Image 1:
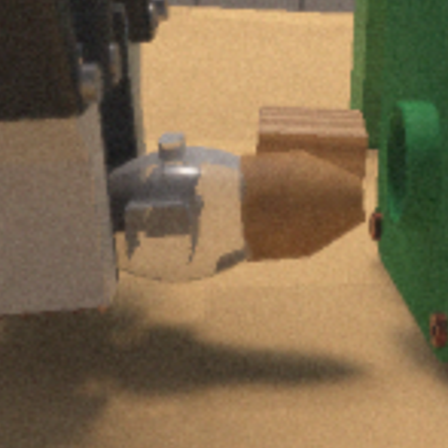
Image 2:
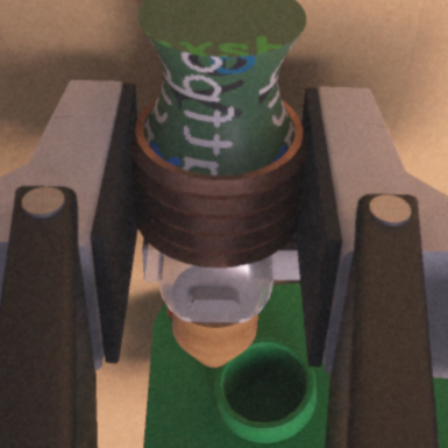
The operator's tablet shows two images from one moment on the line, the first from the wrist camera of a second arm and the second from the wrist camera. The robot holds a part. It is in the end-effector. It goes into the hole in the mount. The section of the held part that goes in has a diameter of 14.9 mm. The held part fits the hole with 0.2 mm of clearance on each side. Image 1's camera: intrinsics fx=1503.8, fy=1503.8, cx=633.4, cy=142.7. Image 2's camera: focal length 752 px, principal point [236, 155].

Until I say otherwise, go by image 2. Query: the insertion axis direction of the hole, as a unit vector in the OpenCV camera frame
[0.10, 0.71, 0.70]

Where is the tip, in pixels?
[214, 353]

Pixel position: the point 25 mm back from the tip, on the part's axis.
[216, 256]

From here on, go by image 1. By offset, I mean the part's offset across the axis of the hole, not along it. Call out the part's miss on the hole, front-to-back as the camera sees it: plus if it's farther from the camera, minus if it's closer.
-8 mm

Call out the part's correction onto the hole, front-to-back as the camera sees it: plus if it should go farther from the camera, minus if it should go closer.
+8 mm

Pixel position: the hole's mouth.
[396, 166]

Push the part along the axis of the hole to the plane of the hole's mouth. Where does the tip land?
[405, 200]

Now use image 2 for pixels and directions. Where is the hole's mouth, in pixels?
[264, 381]

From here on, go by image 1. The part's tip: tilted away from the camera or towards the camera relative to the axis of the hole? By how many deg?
9.2° towards

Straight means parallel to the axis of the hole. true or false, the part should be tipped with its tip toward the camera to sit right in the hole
false

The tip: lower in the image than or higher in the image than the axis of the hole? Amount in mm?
5 mm lower

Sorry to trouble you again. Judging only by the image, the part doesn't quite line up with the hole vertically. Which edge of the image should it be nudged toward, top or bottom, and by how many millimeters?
Top, 5 mm

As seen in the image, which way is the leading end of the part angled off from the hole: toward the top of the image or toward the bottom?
top

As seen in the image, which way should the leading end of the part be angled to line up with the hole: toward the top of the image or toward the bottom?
bottom

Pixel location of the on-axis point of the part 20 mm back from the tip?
[217, 210]

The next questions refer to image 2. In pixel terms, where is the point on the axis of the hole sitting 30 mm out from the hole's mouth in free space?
[249, 285]

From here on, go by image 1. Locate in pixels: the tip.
[364, 200]

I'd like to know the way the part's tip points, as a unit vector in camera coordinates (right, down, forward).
[0.98, -0.06, 0.18]

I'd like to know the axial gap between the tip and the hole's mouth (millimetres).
6

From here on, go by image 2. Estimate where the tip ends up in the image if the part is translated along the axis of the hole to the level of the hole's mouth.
[217, 369]
